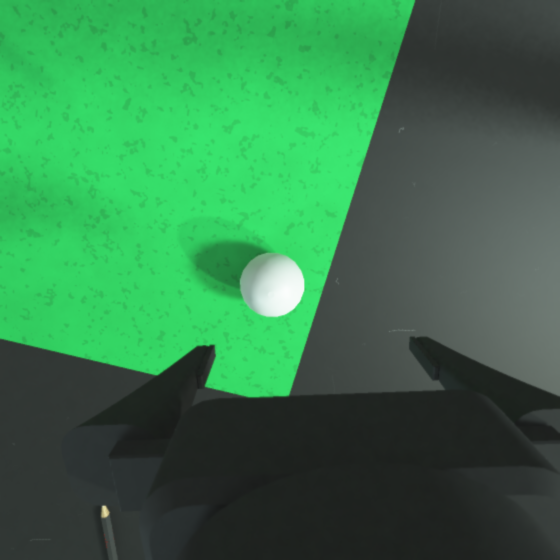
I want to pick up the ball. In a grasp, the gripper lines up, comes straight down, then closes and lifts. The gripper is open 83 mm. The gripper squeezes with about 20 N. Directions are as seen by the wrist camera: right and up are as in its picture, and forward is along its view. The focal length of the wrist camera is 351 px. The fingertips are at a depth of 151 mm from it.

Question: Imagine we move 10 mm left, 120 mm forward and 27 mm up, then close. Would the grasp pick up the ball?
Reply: Yes.
